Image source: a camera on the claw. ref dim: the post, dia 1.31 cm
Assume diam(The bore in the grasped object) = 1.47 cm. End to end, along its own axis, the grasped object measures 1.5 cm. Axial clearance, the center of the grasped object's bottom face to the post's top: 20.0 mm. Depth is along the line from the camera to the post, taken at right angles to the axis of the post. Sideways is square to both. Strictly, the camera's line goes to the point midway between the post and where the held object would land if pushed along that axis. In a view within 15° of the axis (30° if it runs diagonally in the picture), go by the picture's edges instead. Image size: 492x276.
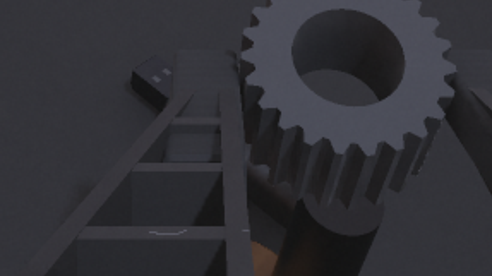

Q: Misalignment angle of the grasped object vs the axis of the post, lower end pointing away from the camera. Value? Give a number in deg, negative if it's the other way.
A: 15
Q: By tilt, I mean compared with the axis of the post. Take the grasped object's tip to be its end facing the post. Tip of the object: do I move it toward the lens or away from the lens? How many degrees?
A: Toward the lens, 15°
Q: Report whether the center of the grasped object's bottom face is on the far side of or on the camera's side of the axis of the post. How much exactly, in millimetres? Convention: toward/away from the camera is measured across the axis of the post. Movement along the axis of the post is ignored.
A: 4.2 mm to the camera's side
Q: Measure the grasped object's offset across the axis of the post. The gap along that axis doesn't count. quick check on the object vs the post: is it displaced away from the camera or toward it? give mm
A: toward the camera, 4.2 mm
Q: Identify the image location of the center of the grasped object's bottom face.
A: [332, 114]
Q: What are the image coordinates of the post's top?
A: [343, 198]
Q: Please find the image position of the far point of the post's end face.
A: [353, 168]
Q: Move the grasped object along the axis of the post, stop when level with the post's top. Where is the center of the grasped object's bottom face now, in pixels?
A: [301, 203]
